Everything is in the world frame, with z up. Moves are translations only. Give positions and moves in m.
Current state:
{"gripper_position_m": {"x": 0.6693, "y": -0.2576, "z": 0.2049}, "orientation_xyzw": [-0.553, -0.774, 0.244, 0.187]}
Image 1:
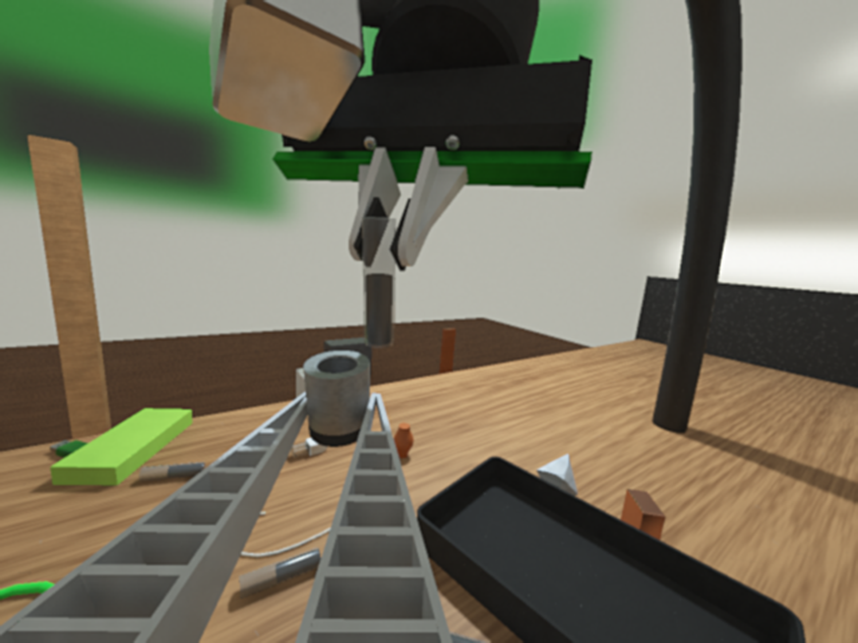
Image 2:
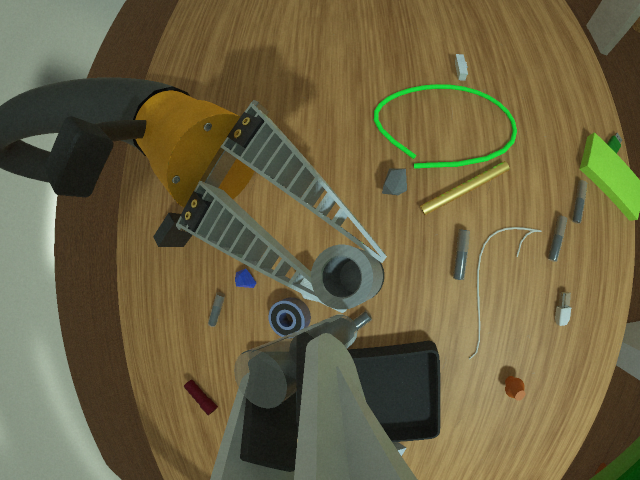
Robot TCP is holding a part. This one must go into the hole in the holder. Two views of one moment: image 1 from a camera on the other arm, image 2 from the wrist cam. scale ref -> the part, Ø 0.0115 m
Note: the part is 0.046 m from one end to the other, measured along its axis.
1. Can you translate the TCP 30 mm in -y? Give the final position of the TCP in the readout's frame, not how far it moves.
{"x": 0.6693, "y": -0.2876, "z": 0.2049}
